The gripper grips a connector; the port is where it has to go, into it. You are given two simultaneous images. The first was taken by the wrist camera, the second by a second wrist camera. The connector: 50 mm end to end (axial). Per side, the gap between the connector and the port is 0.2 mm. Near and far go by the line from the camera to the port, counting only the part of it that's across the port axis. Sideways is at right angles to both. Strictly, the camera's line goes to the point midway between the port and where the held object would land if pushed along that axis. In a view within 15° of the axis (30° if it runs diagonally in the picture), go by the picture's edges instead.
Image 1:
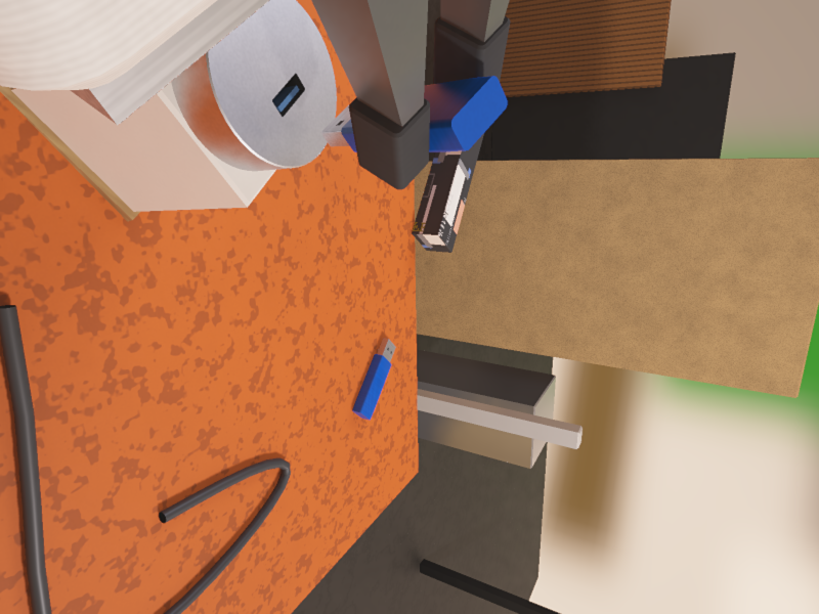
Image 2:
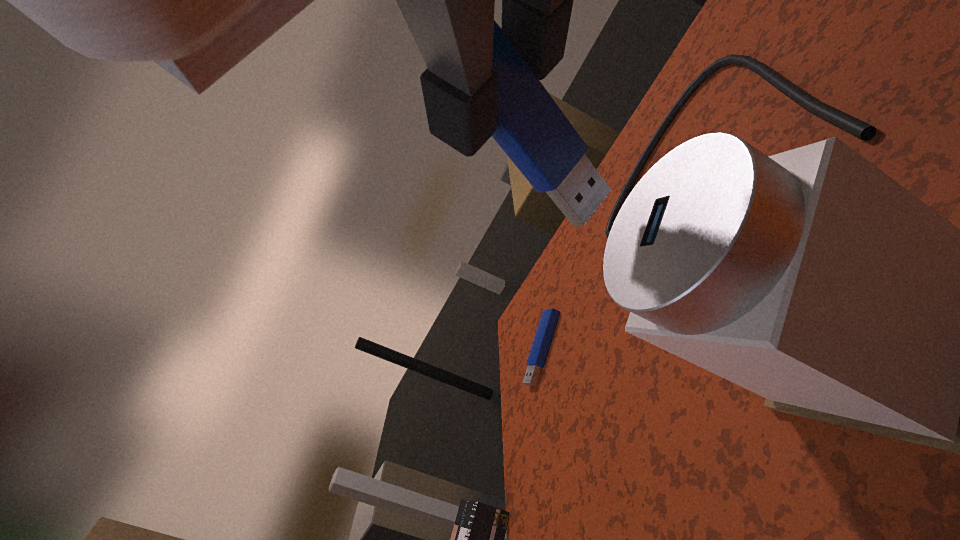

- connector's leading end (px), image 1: (340, 124)
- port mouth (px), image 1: (289, 94)
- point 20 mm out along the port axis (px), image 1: (350, 82)
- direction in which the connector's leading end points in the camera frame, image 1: [-0.62, -0.23, 0.75]
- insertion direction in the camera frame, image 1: [-0.85, -0.08, 0.53]
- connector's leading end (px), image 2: (592, 208)
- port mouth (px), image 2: (654, 221)
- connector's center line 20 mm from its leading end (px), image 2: (543, 144)
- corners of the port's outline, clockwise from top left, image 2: (655, 199), (670, 195), (653, 244), (639, 246)
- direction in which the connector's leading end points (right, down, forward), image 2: [0.64, 0.67, 0.37]
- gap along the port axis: 10.6 mm
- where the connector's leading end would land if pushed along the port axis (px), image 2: (626, 227)
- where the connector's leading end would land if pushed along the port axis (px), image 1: (310, 129)

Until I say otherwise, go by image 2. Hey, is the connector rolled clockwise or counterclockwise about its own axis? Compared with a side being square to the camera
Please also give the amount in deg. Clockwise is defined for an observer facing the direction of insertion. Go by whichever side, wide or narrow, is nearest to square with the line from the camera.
33 deg counterclockwise

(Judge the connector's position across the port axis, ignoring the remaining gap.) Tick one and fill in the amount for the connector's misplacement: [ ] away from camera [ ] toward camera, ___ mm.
Away from camera, 9.3 mm

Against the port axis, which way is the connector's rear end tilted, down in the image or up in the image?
up

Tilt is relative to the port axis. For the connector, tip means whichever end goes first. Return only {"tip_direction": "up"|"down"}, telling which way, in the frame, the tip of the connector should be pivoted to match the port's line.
{"tip_direction": "up"}
